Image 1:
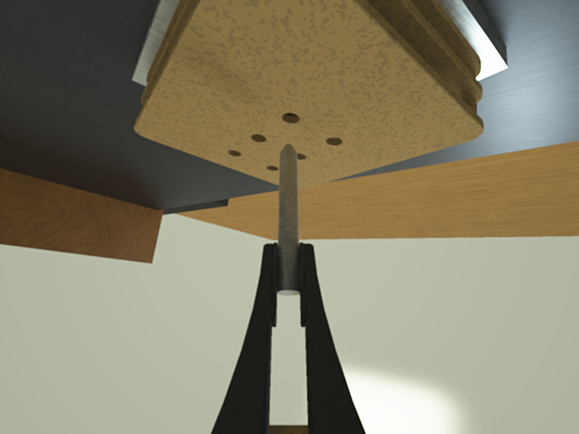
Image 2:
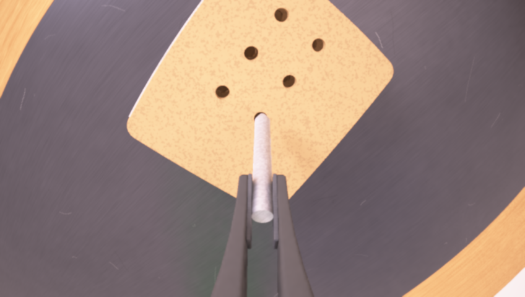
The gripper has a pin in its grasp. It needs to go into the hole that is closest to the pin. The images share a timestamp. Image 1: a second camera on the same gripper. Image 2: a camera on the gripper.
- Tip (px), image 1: (288, 146)
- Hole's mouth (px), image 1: (290, 118)
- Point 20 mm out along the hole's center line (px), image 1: (285, 160)
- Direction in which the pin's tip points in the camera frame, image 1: [0.00, -0.88, 0.47]
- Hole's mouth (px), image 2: (260, 118)
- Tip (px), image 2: (262, 116)
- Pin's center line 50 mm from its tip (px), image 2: (262, 185)
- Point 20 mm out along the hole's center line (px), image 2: (265, 130)
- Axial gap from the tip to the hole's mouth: 11.2 mm
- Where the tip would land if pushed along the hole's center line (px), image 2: (260, 110)
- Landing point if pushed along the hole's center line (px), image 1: (291, 124)
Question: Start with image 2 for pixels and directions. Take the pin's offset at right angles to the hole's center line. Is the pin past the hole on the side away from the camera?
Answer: No
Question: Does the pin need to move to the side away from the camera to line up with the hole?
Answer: Yes
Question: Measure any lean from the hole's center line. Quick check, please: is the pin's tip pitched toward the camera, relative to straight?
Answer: Yes
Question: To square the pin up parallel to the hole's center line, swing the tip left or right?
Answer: Left
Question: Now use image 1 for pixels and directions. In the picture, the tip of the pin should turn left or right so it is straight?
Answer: right
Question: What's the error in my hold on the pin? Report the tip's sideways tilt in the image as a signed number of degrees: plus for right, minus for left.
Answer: -5°
